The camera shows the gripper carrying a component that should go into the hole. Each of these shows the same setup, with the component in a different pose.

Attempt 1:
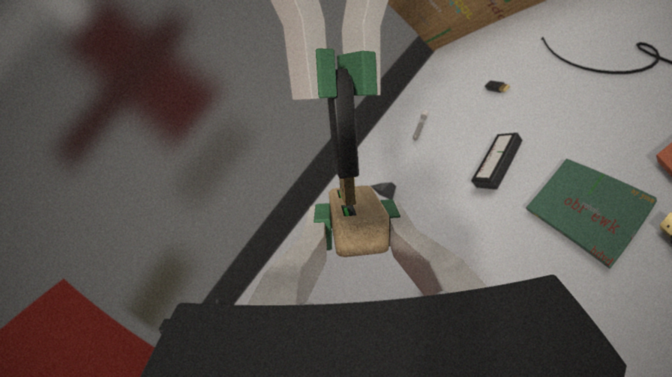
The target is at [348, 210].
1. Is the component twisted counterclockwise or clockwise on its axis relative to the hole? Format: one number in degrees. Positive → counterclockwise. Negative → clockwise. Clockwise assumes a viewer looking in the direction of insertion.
4
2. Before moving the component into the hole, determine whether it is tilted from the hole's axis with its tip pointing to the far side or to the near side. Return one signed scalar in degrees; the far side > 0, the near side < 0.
1
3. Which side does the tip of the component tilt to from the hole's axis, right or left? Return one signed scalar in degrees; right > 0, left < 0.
1
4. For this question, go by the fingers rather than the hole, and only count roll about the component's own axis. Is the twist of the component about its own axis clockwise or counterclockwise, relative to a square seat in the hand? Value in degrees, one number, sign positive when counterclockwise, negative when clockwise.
-28
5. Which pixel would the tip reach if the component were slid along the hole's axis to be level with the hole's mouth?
[348, 210]

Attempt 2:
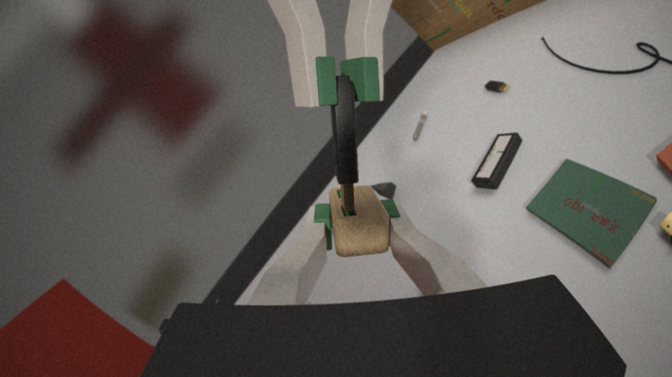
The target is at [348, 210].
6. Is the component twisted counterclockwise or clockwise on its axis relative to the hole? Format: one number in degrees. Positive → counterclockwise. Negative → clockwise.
0
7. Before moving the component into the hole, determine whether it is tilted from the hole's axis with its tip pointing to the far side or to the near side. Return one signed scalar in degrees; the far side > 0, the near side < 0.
0
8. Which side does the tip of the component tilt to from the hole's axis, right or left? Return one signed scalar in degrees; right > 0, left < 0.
0
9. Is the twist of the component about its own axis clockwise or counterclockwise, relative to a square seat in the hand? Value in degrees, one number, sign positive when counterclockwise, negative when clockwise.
-28
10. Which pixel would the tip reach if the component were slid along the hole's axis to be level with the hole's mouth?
[348, 210]

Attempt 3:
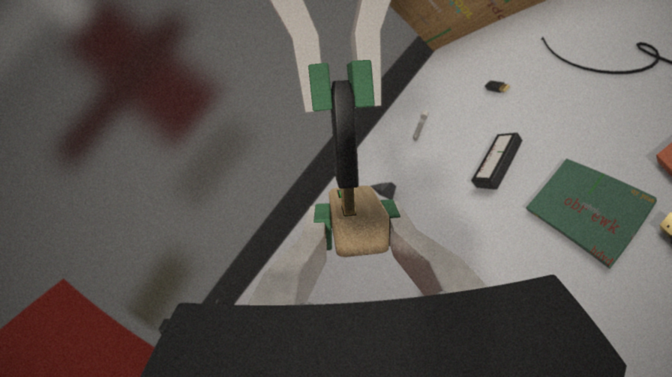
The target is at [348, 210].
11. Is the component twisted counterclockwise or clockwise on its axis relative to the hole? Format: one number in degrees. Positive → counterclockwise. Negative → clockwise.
0
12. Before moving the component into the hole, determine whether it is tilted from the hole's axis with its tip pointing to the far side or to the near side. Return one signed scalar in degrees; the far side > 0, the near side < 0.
0
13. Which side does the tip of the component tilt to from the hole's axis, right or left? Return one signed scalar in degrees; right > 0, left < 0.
0
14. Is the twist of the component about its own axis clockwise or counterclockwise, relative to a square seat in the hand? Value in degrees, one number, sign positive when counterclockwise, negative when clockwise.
0
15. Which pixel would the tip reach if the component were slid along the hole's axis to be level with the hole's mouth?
[348, 210]

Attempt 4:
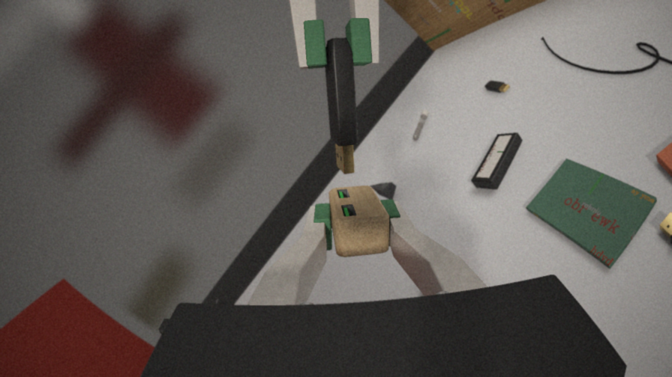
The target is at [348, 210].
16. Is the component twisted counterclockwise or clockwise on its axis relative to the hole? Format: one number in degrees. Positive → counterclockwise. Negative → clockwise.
8
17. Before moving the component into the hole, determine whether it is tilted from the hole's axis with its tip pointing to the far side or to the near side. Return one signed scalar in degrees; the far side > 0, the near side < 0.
3
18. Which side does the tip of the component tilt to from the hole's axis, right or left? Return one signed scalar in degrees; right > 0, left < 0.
0
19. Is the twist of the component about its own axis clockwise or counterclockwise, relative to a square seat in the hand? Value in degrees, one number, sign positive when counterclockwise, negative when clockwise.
8
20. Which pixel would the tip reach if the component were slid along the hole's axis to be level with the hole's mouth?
[347, 206]

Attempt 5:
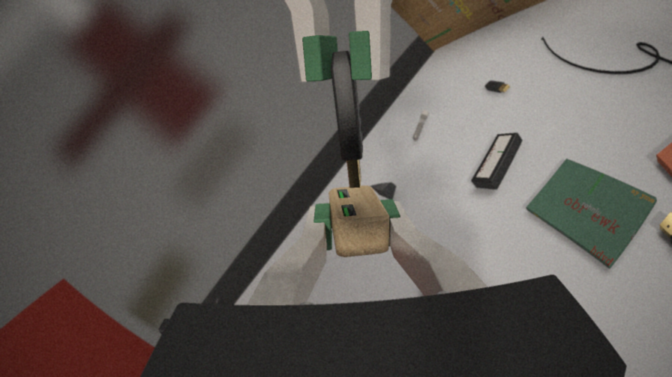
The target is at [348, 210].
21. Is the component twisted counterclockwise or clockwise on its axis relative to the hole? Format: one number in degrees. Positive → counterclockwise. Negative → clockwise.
-11
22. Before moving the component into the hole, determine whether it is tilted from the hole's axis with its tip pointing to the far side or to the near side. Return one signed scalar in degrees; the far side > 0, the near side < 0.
4
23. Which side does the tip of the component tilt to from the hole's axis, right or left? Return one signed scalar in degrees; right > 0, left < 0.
3
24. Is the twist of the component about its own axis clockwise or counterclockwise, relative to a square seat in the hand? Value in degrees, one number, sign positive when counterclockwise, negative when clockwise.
19
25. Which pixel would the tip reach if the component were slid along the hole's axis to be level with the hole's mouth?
[356, 207]

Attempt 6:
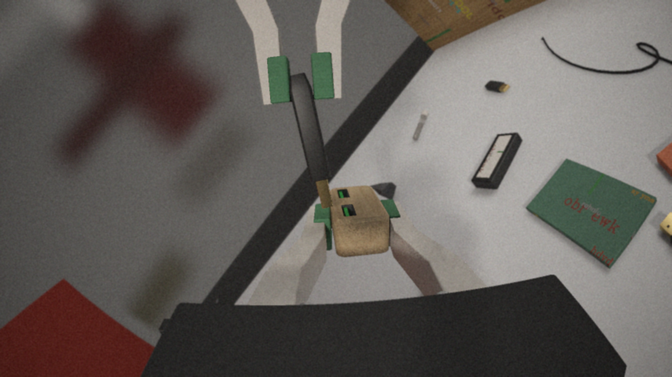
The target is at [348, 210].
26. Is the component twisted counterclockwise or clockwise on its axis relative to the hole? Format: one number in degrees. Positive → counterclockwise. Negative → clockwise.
0
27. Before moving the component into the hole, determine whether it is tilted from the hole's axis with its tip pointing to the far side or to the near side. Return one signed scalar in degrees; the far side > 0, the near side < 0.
0
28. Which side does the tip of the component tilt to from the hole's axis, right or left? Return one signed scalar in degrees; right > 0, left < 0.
8
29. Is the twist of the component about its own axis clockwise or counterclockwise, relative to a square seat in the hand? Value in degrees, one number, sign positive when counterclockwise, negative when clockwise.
0
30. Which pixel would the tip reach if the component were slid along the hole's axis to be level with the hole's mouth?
[327, 211]
